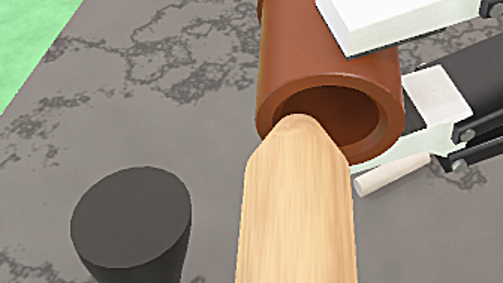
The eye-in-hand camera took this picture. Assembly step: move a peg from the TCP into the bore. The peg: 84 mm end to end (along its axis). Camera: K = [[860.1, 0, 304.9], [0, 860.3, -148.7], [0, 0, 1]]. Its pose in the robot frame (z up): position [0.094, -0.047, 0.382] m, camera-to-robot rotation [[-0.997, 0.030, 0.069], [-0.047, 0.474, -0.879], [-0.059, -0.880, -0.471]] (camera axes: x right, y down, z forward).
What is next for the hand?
Tilt the peg's back end 13° further from the camera, pivoting on its leading end. Shift the peg 7.9 mm to the right and 1.2 mm nearer to the camera. Then slide it straight in.
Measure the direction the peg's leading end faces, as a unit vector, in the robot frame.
[0.05, -0.99, -0.11]
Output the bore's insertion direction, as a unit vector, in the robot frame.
[0.03, -0.99, 0.12]
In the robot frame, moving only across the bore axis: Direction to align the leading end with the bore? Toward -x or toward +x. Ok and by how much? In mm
8.0 mm -x
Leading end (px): (298, 133)
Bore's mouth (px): (330, 123)
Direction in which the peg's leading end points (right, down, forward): [0.00, -0.38, 0.93]
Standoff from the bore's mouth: 2.0 mm
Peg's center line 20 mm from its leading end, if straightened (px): (297, 206)
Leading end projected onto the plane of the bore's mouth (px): (298, 126)
